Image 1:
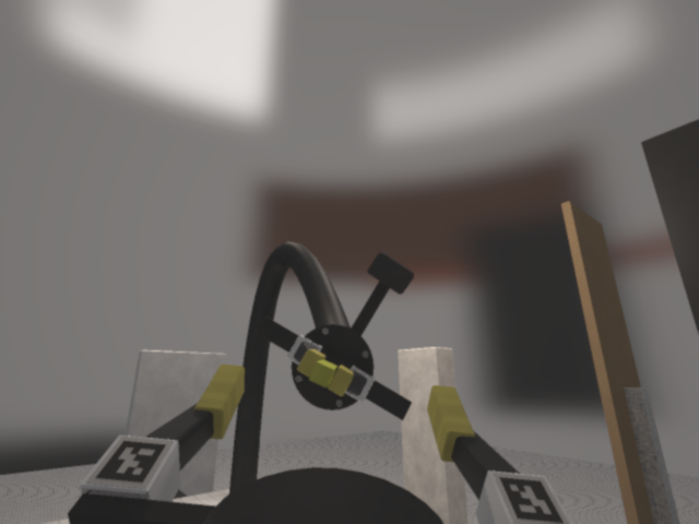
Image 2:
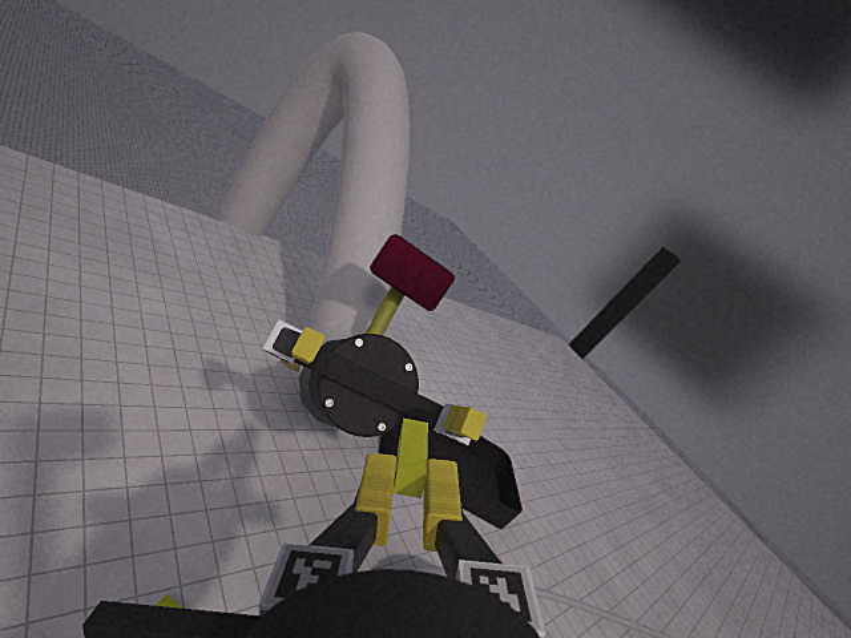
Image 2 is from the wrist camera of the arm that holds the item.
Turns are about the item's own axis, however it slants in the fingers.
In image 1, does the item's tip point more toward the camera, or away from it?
Toward
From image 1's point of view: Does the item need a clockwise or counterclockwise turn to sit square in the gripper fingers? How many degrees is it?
Clockwise, 6°
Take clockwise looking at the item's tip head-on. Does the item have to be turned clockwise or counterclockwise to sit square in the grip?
Clockwise
